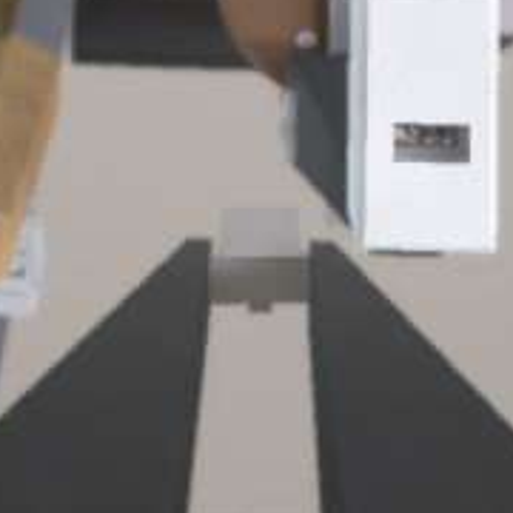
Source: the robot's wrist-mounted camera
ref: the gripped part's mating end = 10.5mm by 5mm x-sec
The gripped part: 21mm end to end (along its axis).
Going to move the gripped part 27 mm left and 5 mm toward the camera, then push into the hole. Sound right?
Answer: Not yet. That move goes the wrong way. Shift the gripped part 27 mm right and 5 mm toward the camera. Then push it straight in.
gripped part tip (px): [259, 223]
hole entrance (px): [431, 143]
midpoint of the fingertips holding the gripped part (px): [259, 276]
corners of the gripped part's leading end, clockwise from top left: [222, 206], [296, 205], [296, 241], [222, 242]
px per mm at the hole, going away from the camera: 7.1
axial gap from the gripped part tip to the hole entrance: 0 mm
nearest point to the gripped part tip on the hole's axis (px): [431, 143]
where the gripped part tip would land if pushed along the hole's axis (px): [259, 223]
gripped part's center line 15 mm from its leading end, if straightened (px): [258, 265]
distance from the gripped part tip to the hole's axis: 27 mm
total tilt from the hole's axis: 2°
